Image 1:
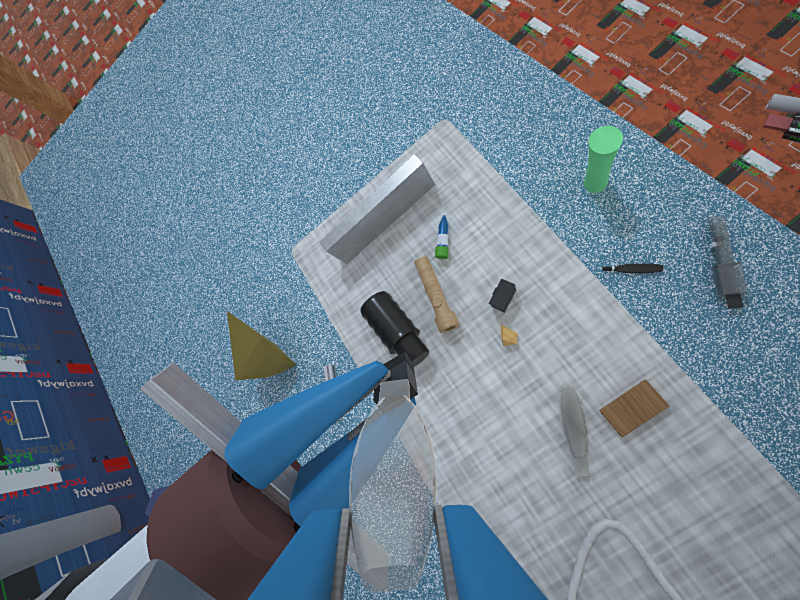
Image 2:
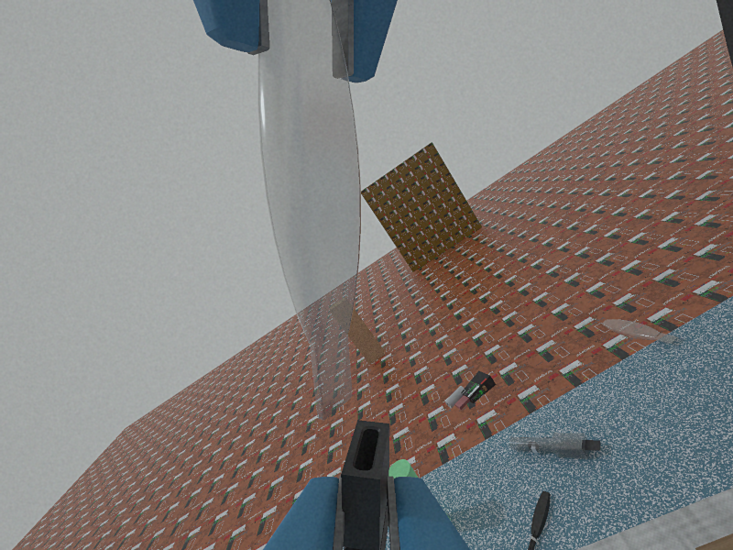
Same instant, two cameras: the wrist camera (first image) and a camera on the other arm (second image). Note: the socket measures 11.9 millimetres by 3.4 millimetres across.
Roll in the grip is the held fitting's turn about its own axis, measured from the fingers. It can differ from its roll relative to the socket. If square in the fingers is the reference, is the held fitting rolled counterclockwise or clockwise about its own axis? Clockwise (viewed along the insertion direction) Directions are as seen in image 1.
counterclockwise

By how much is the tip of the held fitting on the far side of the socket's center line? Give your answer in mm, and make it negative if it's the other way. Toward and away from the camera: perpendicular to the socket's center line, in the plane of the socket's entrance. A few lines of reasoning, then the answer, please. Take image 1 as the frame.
Image 1: tip at [394, 382], socket at [395, 397]
Image 2: tip at [335, 406], socket at [367, 446]
Let g be the gap along the axis, d the offset away from image 1's camera, and s the offset to the right in image 1
s ≈ -0.1 mm
In image 1 it looks -5.2 mm out along the axis: 0.47 g + 0.88 d = -5.2
In image 2 it looks 7.9 mm out along the axis: 0.76 g - 0.42 d + 0.5 s = 7.9
Solving: g = 5.6 mm, d = -8.9 mm
=> -8.9

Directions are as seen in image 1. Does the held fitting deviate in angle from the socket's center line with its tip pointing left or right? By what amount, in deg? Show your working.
Tip at [394, 382]
50 mm back along its center line: [393, 465]
If it were straight, that would be at [398, 473]
The difference has a component of 4.5 px left
At about 4.08 px/mm, that's 4.5 / 4.08 = 1.1 mm
Its back end leans asin(1.1 / 50) = 1° that way, so its tip points right
=> right, 1°

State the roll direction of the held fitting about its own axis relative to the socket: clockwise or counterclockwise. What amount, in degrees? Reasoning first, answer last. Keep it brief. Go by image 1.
Across its tip, its midline runs from [381, 384] to [408, 381]
Matched to the socket, that would run from [383, 389] to [406, 376]
So it's rolled about 24° clockwise
=> clockwise, 24°

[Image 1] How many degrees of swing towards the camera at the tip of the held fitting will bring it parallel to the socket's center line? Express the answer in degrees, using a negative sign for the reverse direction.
3

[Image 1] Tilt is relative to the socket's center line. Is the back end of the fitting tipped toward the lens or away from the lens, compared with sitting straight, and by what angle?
Toward the lens, 3°

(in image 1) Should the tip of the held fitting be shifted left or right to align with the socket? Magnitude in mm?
right, 0.1 mm

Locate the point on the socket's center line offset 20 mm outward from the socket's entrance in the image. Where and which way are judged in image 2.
[367, 358]

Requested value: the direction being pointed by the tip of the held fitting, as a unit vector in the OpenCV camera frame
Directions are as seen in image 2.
[0.06, 0.97, 0.25]

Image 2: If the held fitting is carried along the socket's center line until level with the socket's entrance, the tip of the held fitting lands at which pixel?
[336, 428]

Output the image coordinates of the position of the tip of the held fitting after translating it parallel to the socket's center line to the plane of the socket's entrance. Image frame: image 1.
[394, 376]

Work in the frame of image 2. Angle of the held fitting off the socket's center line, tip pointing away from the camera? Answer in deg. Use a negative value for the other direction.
-1

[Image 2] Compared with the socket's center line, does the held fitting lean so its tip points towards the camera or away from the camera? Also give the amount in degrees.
towards, 1°
